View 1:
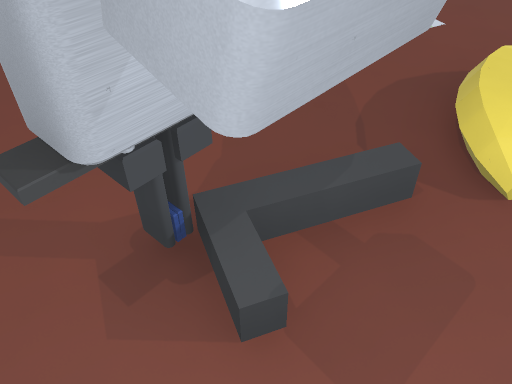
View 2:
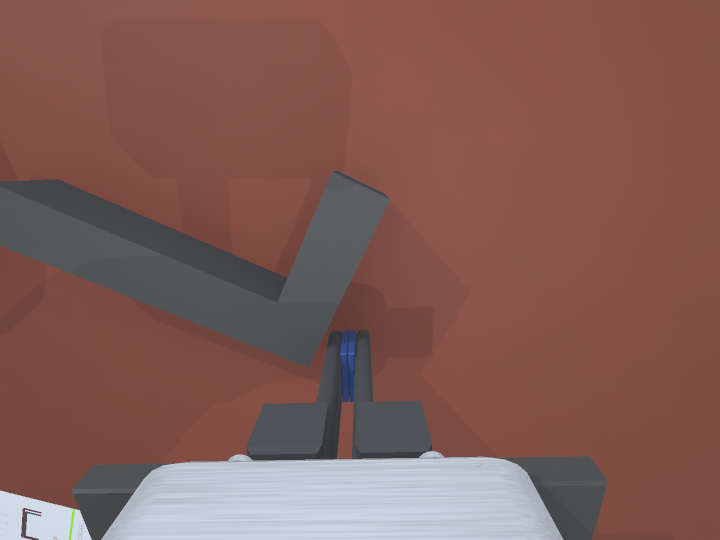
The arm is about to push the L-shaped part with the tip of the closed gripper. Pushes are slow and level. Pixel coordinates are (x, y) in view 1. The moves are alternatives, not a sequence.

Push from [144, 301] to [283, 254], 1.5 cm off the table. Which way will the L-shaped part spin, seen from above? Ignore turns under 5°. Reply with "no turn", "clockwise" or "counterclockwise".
counterclockwise

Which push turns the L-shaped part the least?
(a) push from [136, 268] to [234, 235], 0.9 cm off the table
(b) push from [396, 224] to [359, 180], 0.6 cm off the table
(a)

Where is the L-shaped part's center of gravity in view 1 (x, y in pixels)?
[292, 215]

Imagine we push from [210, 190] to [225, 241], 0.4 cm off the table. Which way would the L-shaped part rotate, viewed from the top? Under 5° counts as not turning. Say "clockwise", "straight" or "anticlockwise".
anticlockwise

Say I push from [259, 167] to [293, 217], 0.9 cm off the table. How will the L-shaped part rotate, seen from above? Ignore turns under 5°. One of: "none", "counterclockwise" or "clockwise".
none

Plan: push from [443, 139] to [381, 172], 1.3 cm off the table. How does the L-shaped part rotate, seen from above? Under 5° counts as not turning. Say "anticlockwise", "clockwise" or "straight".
straight

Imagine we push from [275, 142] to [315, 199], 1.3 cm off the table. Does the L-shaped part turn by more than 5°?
Yes

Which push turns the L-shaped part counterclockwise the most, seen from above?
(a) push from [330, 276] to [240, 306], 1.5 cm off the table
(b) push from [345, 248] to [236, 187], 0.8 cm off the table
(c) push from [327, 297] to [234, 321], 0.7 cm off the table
(b)

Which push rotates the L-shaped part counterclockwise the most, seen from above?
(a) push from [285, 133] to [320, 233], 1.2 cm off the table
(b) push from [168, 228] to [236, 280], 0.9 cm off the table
(b)
